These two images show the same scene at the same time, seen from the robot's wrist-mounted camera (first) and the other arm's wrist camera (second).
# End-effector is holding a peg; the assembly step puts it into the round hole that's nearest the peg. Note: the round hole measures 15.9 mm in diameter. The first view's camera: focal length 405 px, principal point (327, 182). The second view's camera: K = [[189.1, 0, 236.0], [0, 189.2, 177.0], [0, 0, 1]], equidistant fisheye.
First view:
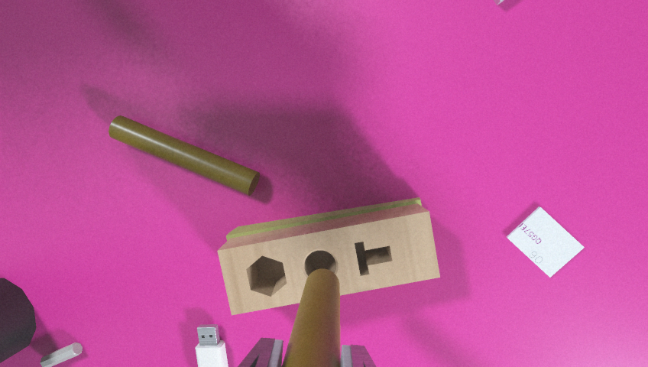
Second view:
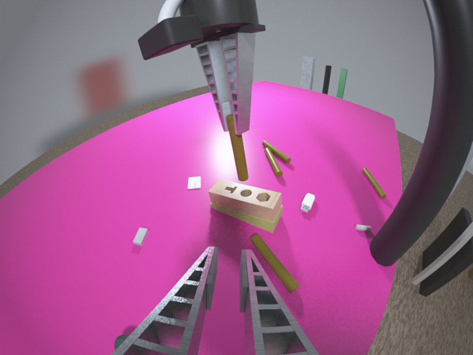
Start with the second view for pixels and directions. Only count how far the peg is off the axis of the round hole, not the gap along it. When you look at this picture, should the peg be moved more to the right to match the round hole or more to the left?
right

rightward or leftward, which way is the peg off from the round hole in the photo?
leftward

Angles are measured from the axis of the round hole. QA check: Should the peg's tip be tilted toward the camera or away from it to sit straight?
The tip should be tilted 3.6° toward the camera.

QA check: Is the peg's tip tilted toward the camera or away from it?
The tip is tilted 3.6° away from the camera.

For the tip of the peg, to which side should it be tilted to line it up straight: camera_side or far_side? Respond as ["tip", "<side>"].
["tip", "camera_side"]

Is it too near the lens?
No

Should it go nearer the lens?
Yes

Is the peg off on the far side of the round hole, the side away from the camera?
Yes
